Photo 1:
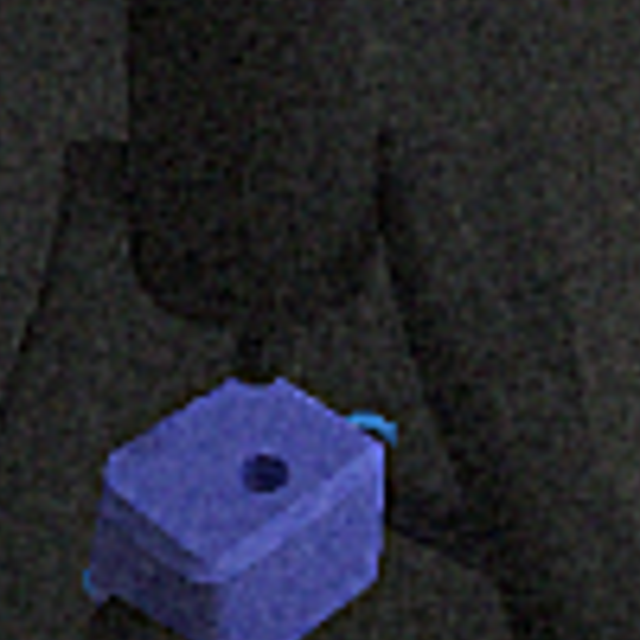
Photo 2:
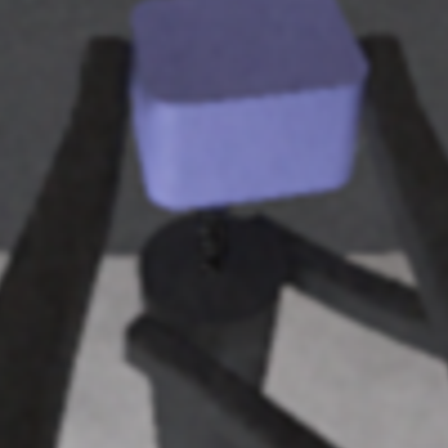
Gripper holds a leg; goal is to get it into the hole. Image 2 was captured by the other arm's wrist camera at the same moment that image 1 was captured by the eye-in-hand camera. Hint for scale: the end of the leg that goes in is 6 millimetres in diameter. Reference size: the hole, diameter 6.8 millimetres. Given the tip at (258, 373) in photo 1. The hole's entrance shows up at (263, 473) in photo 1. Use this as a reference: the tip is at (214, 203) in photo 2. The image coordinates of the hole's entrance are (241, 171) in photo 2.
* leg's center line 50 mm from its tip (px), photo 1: (247, 16)
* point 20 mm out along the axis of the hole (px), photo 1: (262, 355)
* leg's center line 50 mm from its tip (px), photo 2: (208, 355)
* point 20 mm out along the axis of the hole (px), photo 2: (236, 246)
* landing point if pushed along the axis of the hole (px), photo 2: (216, 155)
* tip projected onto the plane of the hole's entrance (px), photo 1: (258, 443)
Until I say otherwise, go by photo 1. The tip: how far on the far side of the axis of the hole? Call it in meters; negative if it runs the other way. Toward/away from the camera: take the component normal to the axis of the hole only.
0.0056
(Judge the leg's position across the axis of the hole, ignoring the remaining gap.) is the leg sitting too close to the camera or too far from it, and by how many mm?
too far from the camera, 5.6 mm
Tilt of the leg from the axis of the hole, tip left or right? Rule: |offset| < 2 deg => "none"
none
